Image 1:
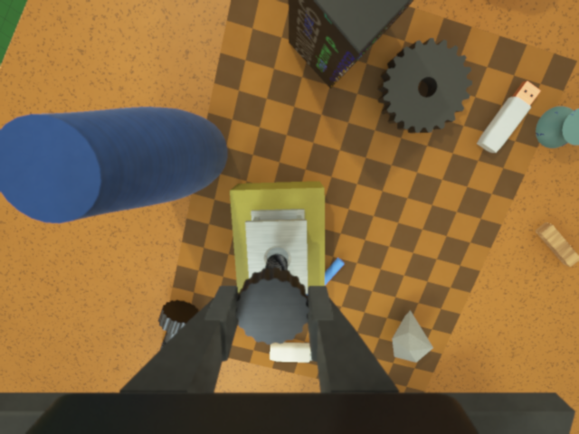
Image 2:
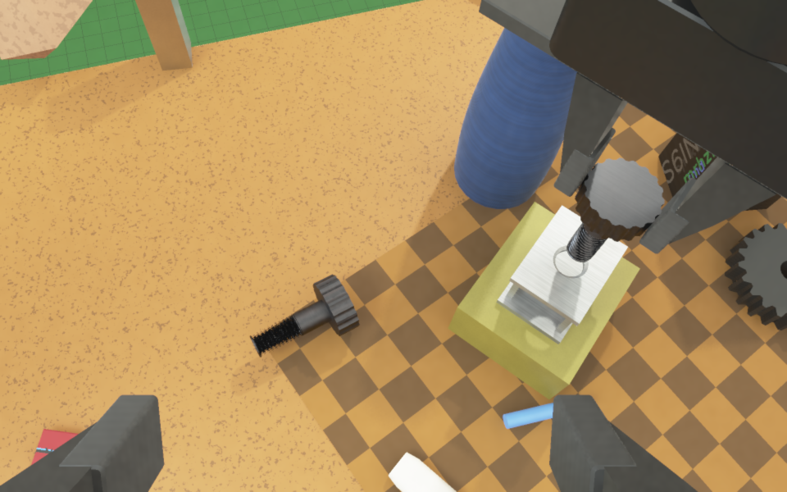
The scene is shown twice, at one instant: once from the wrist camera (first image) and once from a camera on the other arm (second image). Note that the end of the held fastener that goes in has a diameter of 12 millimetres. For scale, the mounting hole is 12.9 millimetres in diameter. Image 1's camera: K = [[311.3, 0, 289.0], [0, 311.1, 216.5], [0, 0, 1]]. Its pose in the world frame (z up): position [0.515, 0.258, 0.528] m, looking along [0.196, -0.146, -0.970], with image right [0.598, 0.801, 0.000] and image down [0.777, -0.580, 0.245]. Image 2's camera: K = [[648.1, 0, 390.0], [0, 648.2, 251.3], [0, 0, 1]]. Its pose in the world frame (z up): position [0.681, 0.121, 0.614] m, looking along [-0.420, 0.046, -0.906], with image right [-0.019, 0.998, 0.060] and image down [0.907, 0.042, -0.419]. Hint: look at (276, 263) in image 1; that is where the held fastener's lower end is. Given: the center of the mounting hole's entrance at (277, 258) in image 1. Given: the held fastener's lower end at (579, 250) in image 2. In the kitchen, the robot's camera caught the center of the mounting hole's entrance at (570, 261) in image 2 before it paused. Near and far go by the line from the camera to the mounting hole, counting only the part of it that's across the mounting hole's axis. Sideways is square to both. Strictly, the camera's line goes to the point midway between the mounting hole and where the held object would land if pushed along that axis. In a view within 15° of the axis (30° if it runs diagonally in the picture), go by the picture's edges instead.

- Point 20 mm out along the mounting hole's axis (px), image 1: (276, 273)
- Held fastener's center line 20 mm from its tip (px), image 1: (275, 279)
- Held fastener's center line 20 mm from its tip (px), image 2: (596, 228)
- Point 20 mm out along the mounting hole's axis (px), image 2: (586, 241)
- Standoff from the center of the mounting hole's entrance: 10.0 mm
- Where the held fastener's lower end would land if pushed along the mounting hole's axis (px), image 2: (572, 259)
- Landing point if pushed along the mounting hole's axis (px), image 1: (277, 256)
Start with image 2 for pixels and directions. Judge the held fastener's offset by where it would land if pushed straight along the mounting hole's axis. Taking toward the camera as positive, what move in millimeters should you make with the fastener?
1.2 mm
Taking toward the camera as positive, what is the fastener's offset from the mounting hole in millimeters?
-1.2 mm
